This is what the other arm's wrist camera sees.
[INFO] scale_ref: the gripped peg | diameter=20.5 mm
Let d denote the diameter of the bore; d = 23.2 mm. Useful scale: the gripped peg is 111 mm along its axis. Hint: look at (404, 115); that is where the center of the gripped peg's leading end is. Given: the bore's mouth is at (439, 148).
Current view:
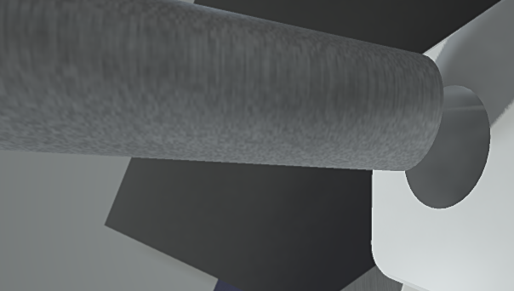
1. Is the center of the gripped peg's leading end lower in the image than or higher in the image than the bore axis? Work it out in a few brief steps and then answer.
Leading end at (404, 115), bore at (439, 148)
Gap along the axis ≈ 8.1 mm
Pushed straight in, it lands at (439, 119)
Its miss has a component of 28.9 px toward the top of the picture
Scale that way ≈ 5.37 px/mm
Offset = 28.9 / 5.37 = 5.4 mm
So: higher
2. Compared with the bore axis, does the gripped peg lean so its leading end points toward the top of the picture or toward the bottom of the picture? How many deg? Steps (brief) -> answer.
Leading end at (404, 115)
50 mm back along its center line: (68, 71)
If it were straight, that would be at (68, 71)
The difference has a component of 0.4 px toward the bottom of the picture
At about 8.59 px/mm, that's 0.4 / 8.59 = 0.0 mm
Its back end leans asin(0.0 / 50) = 0° that way
So: 0°
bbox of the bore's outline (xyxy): [404, 85, 489, 208]
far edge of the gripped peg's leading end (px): (376, 114)
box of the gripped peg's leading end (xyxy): [375, 54, 443, 171]
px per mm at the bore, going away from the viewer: 3.5
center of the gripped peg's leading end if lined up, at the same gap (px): (403, 145)
